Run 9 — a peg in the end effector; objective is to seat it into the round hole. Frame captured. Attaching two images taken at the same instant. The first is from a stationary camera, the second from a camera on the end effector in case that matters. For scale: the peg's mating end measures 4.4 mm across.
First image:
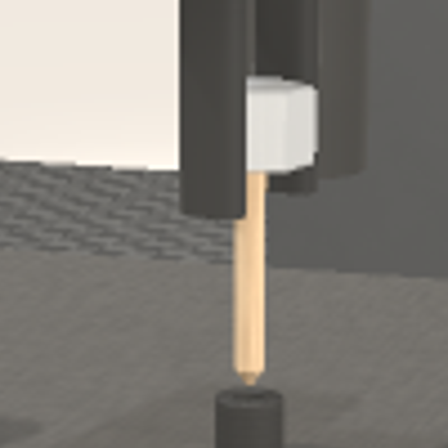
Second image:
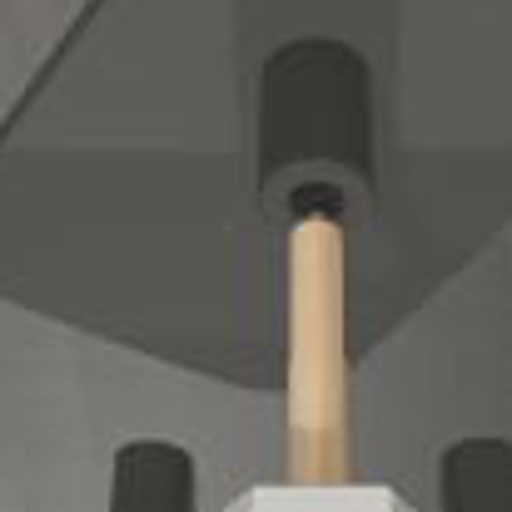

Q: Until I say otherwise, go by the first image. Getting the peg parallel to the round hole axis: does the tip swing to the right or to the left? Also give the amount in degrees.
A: 0°
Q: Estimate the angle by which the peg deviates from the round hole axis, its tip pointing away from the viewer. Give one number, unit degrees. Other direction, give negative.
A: 0
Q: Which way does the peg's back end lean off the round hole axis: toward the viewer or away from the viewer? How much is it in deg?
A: 0°
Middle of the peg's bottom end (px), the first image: [249, 385]
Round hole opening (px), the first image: [249, 395]
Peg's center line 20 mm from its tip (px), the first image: [250, 255]
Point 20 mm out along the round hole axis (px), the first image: [249, 265]
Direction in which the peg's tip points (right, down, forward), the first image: [-0.02, 0.94, 0.35]
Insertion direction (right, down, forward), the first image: [-0.01, 0.94, 0.35]
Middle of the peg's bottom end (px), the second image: [316, 215]
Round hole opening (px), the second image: [316, 202]
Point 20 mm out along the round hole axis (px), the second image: [318, 378]
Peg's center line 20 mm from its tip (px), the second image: [317, 394]
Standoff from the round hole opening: 1.6 mm
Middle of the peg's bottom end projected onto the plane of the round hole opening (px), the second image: [316, 202]
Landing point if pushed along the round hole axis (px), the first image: [249, 395]
